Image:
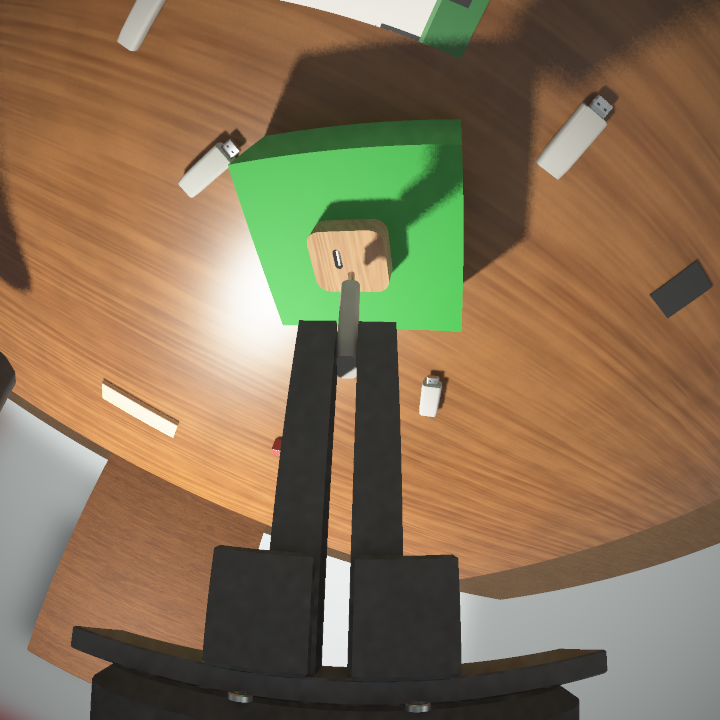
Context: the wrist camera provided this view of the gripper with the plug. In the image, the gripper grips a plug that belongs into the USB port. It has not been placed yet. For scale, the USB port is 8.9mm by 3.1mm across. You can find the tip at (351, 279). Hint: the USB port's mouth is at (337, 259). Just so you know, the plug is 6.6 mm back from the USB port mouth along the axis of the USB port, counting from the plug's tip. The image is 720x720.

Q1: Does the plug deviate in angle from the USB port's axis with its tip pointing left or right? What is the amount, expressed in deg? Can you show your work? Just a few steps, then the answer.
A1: Tip at (351, 279)
30 mm back along its center line: (348, 341)
If it were straight, that would be at (331, 335)
The difference has a component of 18.5 px right
At about 3.1 px/mm, that's 18.5 / 3.1 = 6.0 mm
Its back end leans asin(6.0 / 30) = 12° that way, so its tip points left
Final answer: 12 degrees left
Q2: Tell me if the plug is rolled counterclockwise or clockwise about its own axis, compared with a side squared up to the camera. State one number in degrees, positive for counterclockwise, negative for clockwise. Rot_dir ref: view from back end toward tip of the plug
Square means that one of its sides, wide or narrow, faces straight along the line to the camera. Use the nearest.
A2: 3
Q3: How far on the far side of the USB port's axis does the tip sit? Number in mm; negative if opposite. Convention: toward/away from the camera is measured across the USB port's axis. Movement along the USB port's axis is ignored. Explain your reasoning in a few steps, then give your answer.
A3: Tip at (351, 279), USB port at (337, 259)
Gap along the axis ≈ 6.6 mm
Pushed straight in, it lands at (355, 269)
Its miss has a component of 2.6 px farther from the camera
Scale that way ≈ 2.06 px/mm
Offset = 2.6 / 2.06 = 1.3 mm
Final answer: 1.3
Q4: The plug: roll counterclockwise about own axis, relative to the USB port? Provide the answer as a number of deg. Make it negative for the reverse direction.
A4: -9
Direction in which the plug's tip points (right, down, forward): [0.02, -0.80, 0.59]
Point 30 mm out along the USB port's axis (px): (315, 310)
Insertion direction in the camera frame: [0.20, -0.73, 0.65]
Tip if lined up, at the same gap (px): (333, 269)
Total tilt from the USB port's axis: 12 degrees
